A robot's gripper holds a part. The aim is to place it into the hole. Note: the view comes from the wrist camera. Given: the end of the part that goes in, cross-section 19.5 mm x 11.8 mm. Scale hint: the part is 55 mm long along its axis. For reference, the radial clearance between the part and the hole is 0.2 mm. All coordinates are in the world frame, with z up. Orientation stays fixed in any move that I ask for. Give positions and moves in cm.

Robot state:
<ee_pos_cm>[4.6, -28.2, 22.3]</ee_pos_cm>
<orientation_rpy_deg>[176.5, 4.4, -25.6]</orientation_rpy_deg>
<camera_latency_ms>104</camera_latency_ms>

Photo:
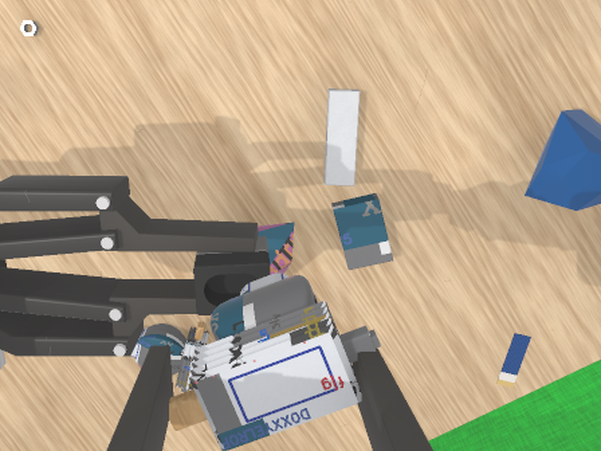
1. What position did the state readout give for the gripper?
[4.6, -28.2, 22.3]
